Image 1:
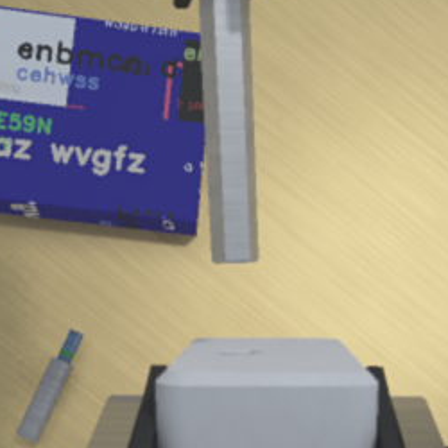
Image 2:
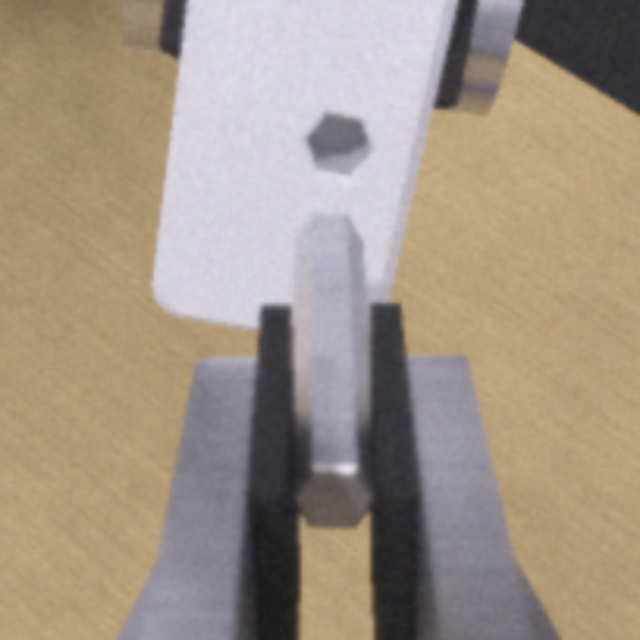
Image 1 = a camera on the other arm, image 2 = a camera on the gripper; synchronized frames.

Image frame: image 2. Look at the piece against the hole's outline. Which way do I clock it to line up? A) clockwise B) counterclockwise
A
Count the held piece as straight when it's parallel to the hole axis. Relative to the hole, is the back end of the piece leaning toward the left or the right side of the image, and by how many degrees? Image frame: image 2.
Toward the right side, 2 degrees
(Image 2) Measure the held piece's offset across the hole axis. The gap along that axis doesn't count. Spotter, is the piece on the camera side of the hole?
No
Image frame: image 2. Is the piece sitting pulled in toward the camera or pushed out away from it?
Pushed out away from the camera, 4.6 mm.
